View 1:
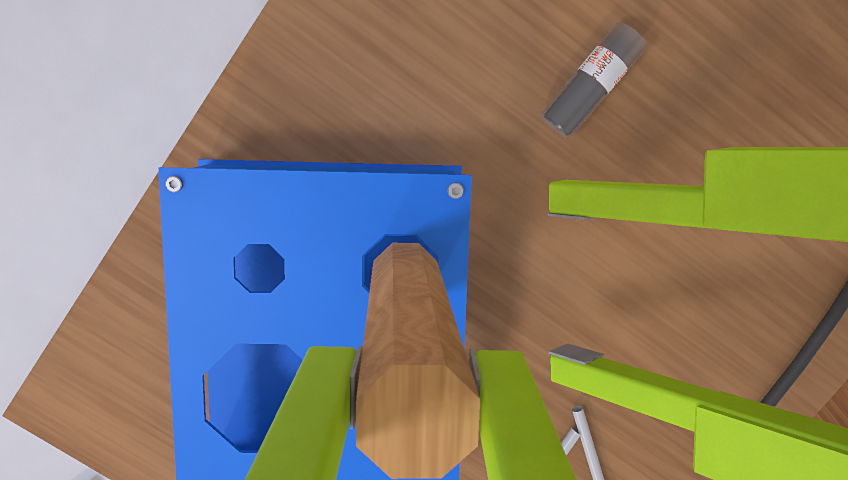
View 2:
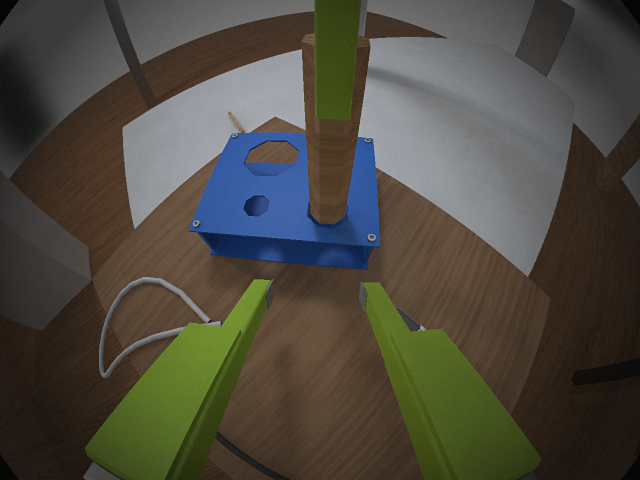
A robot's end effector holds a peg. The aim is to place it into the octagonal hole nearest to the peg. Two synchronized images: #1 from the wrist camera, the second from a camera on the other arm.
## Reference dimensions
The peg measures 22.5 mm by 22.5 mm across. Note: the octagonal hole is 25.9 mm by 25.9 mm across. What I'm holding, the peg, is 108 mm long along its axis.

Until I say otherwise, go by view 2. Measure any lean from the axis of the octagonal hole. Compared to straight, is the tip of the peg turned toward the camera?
No
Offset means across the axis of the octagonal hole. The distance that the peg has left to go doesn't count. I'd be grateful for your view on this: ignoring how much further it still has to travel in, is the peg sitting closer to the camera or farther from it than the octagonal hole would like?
closer
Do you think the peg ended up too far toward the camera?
Yes
